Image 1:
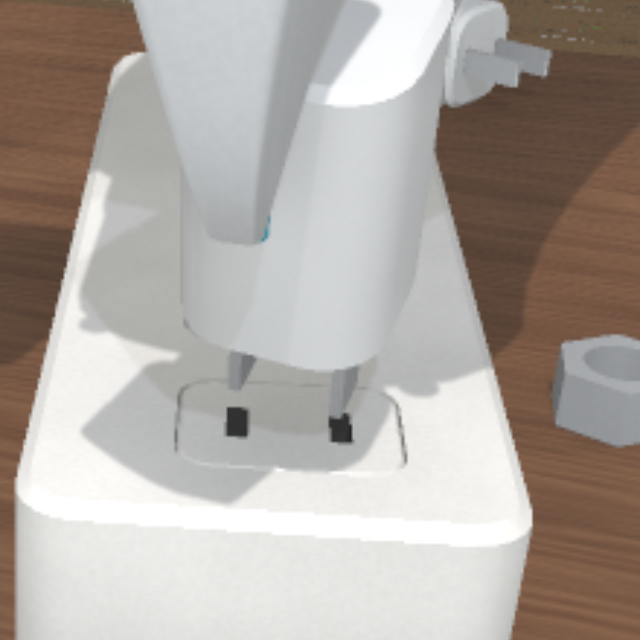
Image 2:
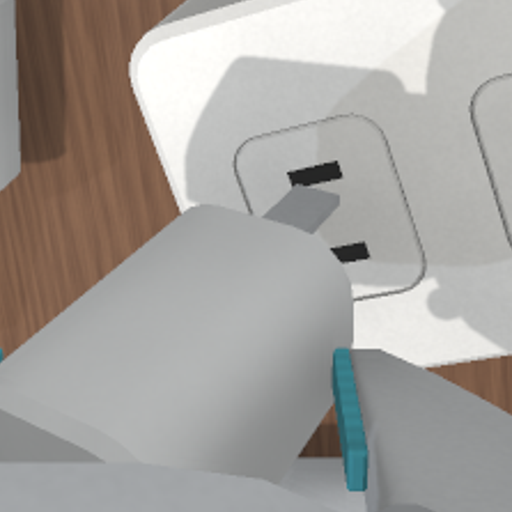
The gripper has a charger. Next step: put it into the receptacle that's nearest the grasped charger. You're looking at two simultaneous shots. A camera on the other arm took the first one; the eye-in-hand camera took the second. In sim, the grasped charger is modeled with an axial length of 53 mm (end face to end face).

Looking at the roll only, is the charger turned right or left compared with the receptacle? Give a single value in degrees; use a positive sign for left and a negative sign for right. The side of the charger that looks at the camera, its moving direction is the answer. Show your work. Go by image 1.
Across its tip, its midline runs from (237, 374) to (348, 403)
Matched to the receptacle, that would run from (233, 387) to (351, 390)
So it's rolled about 19° left
Answer: 19

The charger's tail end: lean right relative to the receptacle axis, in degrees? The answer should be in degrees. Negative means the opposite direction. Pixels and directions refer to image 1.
-1

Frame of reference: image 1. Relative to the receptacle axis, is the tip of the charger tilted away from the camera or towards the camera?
Away
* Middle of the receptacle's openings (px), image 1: (288, 425)
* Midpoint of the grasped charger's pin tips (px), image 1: (292, 388)
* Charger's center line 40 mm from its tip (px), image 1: (311, 120)
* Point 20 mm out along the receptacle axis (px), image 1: (303, 277)
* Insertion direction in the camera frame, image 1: [0.02, 0.85, 0.53]
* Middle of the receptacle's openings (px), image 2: (328, 215)
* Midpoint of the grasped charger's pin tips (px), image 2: (319, 234)
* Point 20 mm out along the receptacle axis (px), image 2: (305, 292)
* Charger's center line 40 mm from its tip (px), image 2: (142, 428)
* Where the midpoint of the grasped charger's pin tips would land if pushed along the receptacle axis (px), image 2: (325, 215)
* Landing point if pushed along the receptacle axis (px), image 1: (288, 427)

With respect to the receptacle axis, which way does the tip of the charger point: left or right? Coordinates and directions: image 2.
Right

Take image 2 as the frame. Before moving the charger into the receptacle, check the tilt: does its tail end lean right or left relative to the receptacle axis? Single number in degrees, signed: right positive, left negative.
-16
